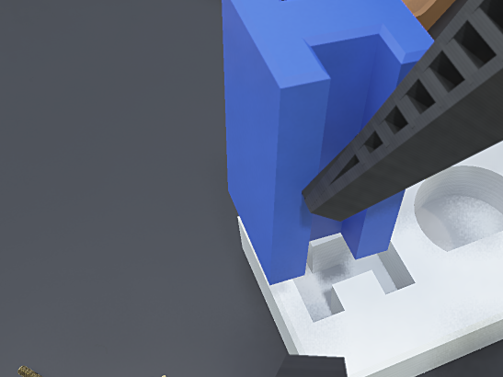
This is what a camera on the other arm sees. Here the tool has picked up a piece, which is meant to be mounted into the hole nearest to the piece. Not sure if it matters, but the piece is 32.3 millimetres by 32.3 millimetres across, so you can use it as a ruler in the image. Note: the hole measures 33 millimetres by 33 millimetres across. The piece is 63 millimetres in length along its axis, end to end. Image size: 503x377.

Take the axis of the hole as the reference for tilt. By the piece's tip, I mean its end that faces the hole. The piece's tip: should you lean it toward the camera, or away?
away
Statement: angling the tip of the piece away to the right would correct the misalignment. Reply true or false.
true
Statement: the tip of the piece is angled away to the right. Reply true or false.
false
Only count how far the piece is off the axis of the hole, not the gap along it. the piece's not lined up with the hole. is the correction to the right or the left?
to the right
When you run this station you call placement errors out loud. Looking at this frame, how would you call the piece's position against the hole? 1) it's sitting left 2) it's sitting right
1
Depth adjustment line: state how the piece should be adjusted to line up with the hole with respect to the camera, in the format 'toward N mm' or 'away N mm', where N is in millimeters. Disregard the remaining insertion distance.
away 5.5 mm
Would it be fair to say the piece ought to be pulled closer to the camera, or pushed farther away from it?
pushed
